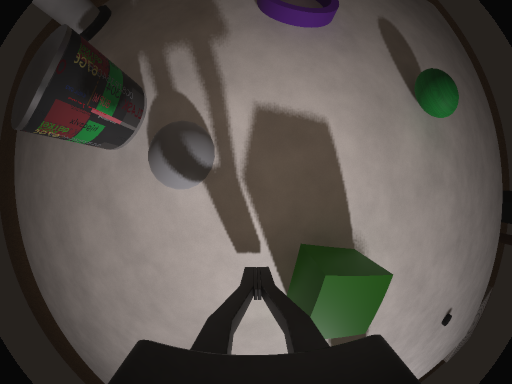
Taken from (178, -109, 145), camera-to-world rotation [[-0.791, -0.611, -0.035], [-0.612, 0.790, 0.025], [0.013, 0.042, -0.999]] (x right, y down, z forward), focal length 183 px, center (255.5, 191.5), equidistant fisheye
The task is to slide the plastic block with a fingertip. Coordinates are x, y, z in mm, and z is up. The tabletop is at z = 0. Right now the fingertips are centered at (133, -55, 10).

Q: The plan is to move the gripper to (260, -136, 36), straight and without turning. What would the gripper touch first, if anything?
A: Nothing

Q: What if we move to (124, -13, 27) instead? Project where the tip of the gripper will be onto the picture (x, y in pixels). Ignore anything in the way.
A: (234, 320)

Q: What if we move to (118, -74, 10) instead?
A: (285, 264)

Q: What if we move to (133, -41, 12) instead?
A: (245, 284)
